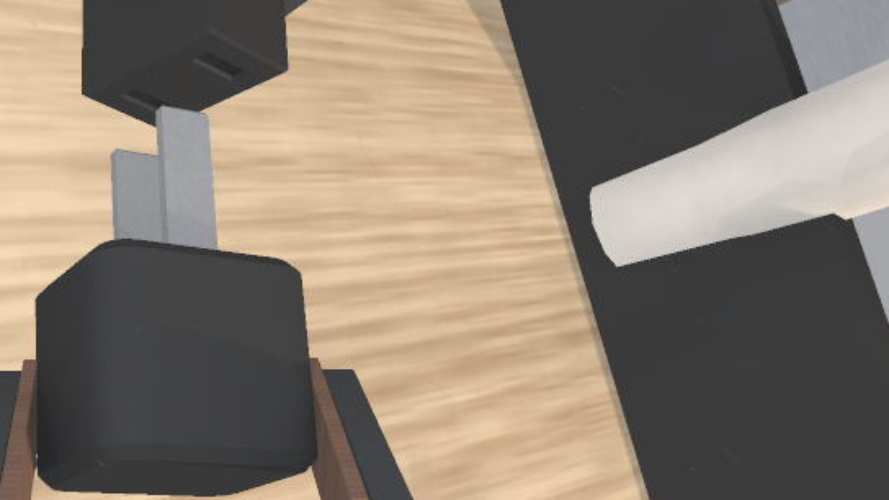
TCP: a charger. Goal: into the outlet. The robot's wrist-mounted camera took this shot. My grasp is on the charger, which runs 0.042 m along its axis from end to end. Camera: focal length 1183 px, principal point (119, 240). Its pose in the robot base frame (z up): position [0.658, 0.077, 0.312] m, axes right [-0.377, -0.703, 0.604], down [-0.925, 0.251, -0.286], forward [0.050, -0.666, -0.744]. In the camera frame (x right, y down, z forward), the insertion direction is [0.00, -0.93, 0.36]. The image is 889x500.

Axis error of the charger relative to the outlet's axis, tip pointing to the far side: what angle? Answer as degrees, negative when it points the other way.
-1
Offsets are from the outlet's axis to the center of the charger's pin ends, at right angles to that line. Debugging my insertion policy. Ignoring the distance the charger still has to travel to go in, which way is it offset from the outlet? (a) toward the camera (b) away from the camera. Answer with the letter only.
a
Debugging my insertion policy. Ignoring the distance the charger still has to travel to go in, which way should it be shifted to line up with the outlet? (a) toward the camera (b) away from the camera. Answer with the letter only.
b
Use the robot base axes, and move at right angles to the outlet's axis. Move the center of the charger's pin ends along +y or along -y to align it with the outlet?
-y
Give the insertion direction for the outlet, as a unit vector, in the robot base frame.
[0.88, -0.47, -0.01]
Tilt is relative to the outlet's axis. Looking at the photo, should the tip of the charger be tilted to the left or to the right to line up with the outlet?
To the right.
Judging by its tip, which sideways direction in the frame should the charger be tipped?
Right
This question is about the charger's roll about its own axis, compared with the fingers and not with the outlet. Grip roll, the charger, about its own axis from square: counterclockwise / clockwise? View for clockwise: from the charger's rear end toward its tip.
clockwise
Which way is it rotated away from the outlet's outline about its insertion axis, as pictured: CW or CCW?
CCW
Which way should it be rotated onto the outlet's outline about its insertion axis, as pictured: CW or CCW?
CW
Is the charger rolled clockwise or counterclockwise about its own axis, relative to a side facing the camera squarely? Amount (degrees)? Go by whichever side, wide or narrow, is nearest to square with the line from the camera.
clockwise, 28 deg
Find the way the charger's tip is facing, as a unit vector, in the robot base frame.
[0.90, -0.44, -0.02]
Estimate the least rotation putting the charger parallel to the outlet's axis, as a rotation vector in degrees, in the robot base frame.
[0, -1, -2]
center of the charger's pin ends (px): (157, 132)
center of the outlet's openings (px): (183, 85)
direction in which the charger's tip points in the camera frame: [-0.04, -0.93, 0.35]
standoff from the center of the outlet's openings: 0.0084 m
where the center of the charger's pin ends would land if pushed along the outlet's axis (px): (156, 72)
